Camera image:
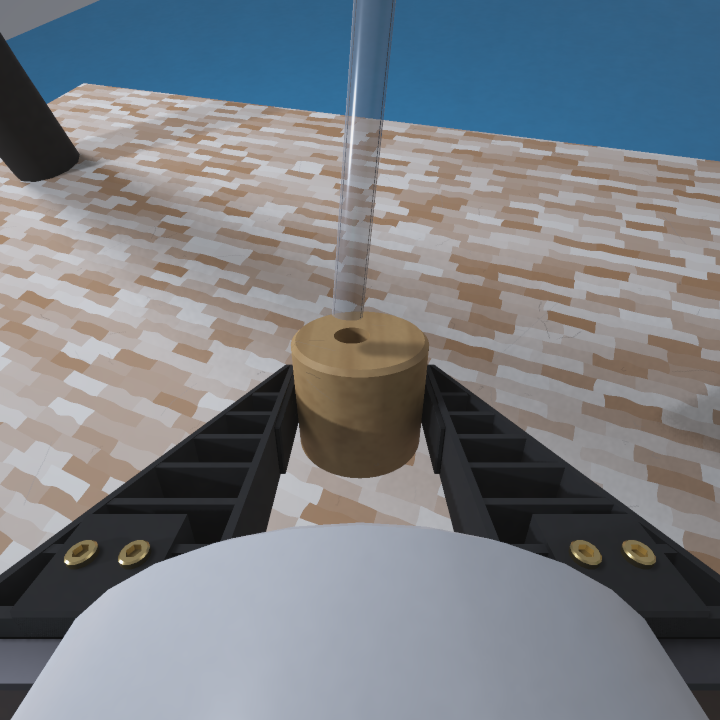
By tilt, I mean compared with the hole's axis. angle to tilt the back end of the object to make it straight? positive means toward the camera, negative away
+5°
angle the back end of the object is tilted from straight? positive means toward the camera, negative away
-5°
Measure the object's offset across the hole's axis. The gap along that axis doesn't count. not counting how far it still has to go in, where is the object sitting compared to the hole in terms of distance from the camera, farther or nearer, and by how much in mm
nearer, 6.3 mm
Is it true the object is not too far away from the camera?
Yes
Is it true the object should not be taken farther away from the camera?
No
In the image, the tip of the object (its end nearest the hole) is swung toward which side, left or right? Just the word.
left
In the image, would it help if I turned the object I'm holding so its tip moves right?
Yes
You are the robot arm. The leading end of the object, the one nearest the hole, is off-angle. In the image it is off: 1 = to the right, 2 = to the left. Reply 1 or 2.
2
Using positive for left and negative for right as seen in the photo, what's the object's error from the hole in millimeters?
+1.1 mm
